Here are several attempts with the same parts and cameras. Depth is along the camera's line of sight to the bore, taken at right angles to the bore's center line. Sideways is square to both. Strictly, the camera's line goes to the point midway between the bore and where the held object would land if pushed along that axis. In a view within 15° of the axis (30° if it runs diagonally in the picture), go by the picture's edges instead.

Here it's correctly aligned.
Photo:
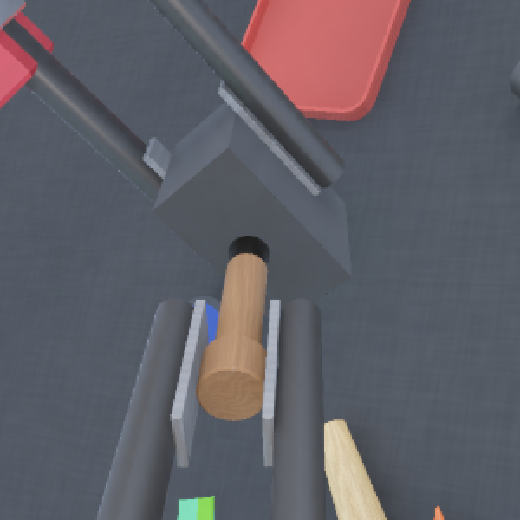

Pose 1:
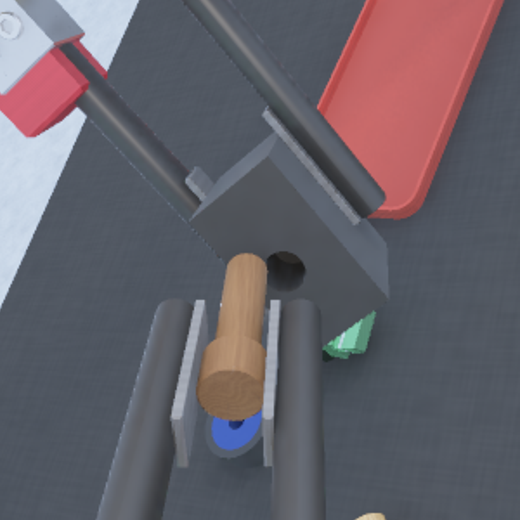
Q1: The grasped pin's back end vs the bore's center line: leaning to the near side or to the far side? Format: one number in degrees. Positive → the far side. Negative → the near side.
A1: +8

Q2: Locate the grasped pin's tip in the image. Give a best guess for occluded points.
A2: (247, 271)

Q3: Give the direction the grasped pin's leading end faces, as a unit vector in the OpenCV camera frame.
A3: [-0.05, -0.58, 0.82]

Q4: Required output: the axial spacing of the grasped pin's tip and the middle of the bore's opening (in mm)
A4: 1.0 mm

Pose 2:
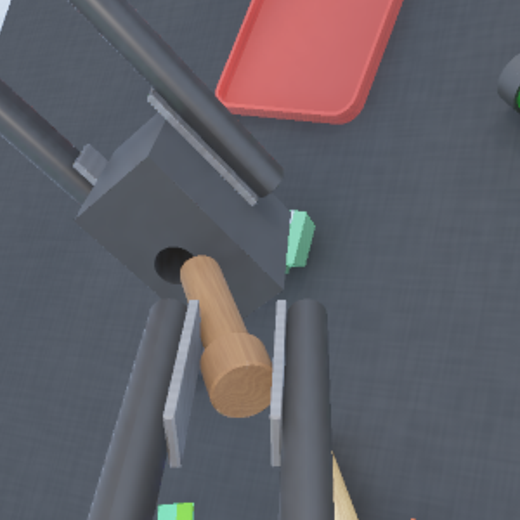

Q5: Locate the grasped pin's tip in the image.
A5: (200, 273)

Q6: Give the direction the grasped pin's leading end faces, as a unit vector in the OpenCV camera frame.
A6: [-0.34, -0.55, 0.77]

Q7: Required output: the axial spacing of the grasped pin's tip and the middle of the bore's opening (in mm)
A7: 2.9 mm

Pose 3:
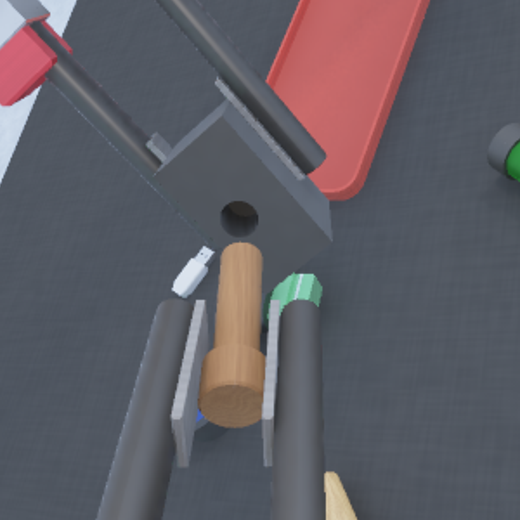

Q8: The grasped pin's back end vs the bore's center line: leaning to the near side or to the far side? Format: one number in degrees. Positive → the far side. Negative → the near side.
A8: +17

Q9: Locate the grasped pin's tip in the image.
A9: (241, 258)

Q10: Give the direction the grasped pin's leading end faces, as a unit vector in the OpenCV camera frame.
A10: [-0.07, -0.69, 0.72]

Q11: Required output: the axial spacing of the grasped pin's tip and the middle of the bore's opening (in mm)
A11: 29.9 mm

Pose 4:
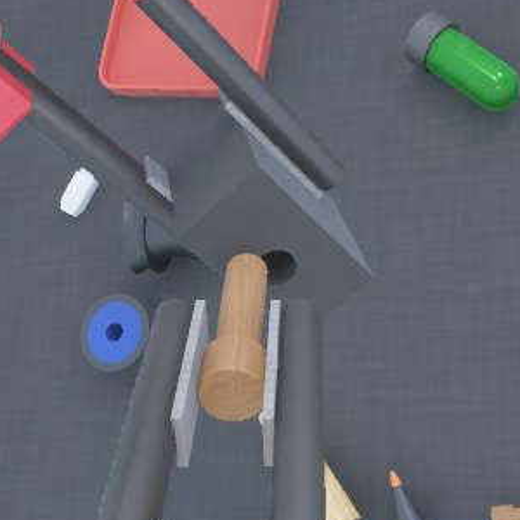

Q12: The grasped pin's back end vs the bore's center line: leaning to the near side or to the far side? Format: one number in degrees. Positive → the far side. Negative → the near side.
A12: -6

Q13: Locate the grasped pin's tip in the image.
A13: (247, 271)

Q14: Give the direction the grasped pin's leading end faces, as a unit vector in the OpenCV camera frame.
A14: [-0.05, -0.58, 0.82]

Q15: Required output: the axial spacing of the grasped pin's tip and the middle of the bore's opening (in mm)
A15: 3.3 mm

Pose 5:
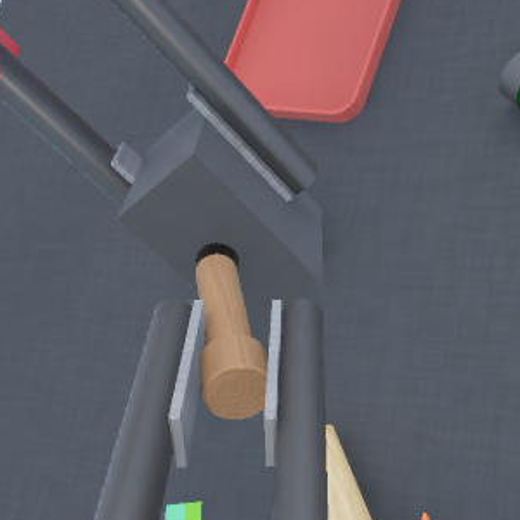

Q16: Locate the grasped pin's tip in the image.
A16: (216, 272)

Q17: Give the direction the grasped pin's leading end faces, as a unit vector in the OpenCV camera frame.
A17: [-0.23, -0.56, 0.79]

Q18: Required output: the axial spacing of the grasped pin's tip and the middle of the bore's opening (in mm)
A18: 3.9 mm

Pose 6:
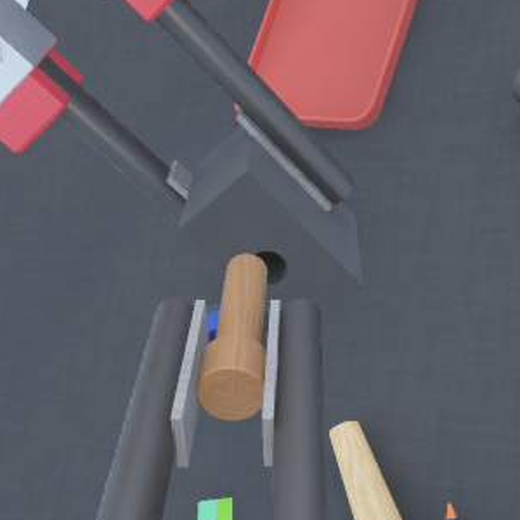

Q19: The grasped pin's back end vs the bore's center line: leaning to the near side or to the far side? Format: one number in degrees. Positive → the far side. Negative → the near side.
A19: 0

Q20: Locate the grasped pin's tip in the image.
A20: (247, 271)

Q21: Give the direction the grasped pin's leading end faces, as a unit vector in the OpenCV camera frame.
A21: [-0.05, -0.57, 0.82]

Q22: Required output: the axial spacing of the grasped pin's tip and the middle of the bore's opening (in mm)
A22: 17.2 mm

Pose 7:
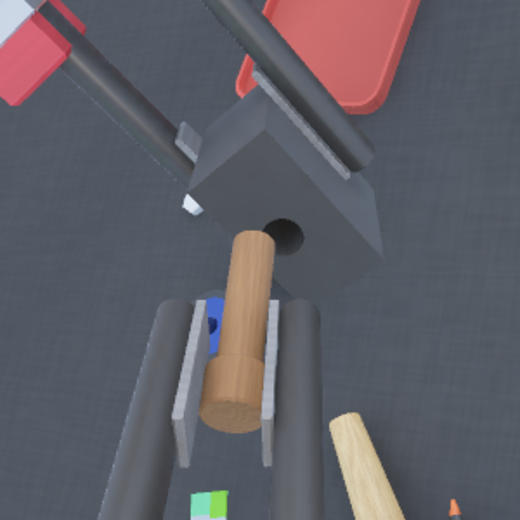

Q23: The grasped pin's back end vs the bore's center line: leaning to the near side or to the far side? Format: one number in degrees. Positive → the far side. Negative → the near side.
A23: +18

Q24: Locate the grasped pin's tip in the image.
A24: (254, 244)

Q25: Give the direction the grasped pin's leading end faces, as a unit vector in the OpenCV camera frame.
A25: [0.02, -0.80, 0.60]

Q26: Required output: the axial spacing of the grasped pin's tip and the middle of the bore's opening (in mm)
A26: 9.7 mm
